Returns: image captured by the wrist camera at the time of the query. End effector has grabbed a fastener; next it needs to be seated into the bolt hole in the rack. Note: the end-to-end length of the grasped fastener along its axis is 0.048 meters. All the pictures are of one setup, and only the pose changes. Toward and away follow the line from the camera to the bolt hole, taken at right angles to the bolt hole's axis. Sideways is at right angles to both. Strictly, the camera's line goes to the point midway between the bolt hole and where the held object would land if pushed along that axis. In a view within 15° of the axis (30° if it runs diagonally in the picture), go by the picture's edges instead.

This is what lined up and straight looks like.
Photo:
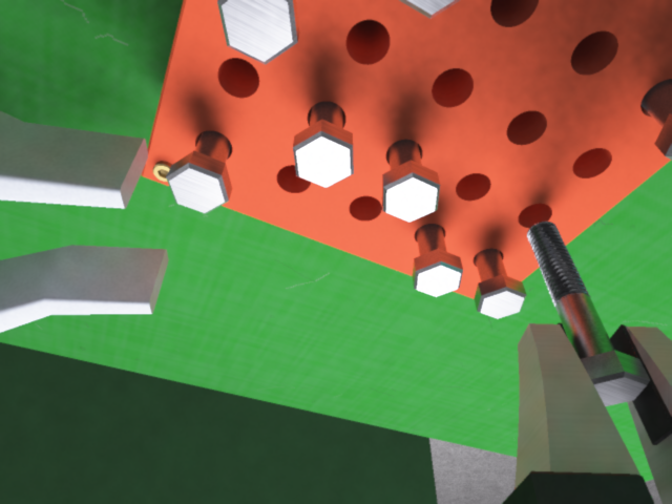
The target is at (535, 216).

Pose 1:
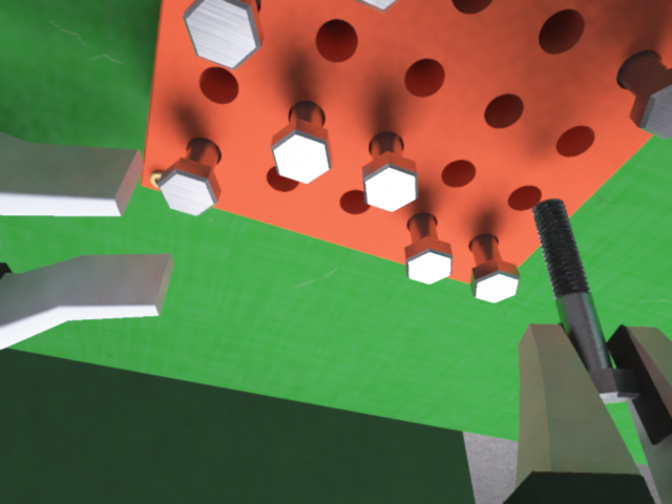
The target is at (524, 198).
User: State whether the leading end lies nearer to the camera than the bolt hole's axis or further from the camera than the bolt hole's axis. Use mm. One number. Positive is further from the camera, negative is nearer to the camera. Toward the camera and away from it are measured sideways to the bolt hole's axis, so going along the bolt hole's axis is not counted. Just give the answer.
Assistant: -5.9

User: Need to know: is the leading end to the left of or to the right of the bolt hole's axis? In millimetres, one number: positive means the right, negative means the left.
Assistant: +4.4
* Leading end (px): (547, 205)

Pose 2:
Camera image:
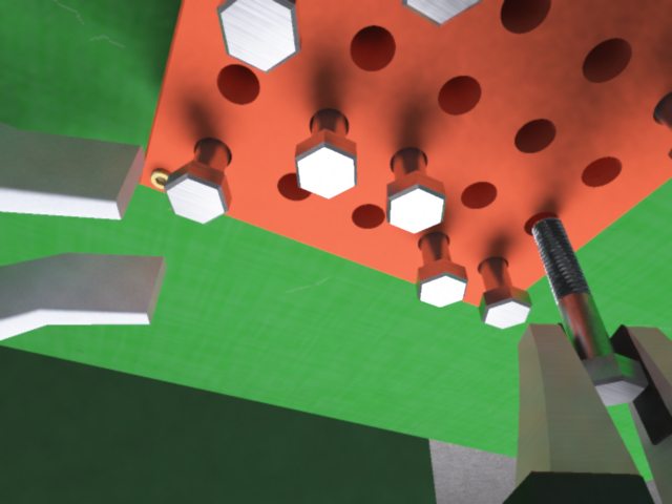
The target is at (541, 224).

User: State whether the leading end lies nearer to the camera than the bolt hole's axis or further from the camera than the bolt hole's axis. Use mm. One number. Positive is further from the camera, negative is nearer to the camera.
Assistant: -1.1

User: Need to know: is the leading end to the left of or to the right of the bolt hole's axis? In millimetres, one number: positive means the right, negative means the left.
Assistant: +1.0
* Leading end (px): (546, 226)

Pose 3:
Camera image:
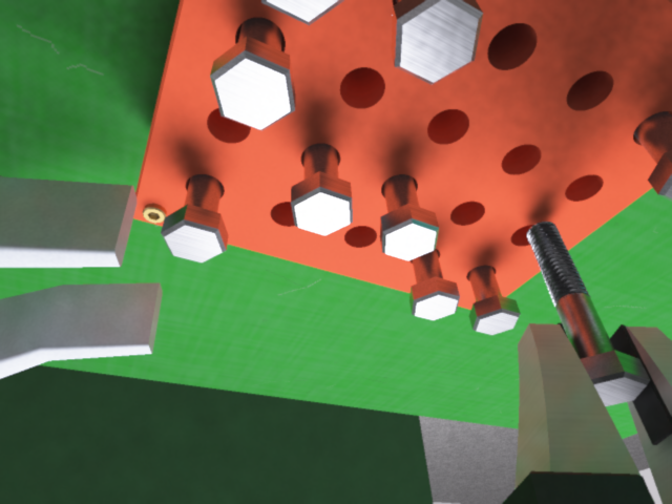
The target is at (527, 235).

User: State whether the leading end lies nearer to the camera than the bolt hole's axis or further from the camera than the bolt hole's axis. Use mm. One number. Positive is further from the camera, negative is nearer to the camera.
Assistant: -4.0

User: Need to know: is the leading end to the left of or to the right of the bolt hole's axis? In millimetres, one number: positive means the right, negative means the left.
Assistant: +3.8
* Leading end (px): (541, 231)

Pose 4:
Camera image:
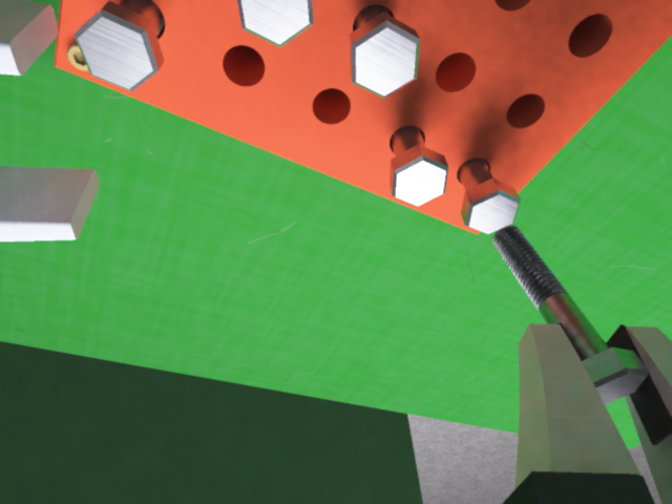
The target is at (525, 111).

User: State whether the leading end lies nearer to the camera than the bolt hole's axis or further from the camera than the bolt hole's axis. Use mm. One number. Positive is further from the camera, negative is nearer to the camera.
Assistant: +23.5

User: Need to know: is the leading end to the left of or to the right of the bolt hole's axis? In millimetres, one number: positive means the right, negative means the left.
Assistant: -18.8
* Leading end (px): (505, 235)

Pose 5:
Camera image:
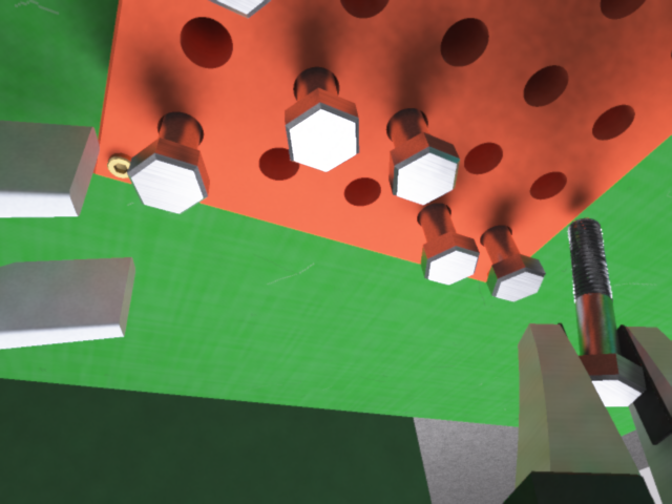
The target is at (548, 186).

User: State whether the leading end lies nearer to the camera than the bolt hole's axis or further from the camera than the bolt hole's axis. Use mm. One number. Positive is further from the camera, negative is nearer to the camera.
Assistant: +15.9

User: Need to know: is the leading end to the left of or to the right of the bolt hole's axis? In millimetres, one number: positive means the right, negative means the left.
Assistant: +1.8
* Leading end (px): (584, 227)

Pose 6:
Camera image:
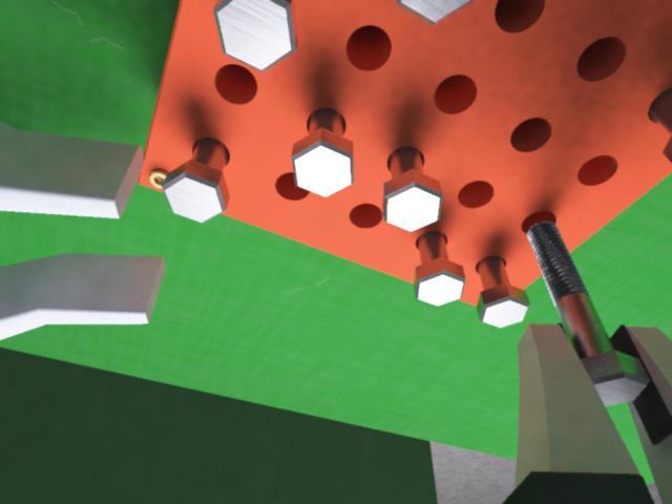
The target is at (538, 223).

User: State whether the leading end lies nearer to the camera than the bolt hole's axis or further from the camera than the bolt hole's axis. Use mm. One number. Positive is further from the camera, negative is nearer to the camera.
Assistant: 0.0

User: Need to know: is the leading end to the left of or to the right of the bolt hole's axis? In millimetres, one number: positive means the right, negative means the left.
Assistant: 0.0
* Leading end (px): (541, 230)

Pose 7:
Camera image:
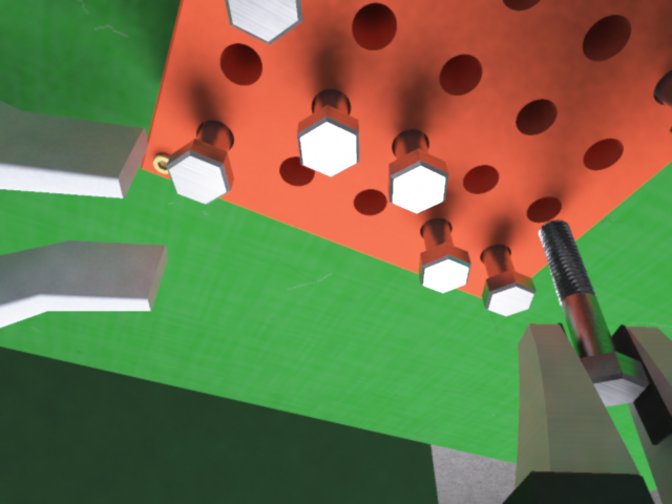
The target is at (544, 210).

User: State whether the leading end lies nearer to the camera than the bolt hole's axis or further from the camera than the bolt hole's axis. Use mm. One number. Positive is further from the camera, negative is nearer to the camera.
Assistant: +3.2

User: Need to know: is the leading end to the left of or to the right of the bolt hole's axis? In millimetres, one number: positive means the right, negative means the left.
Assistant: +0.1
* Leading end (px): (553, 229)
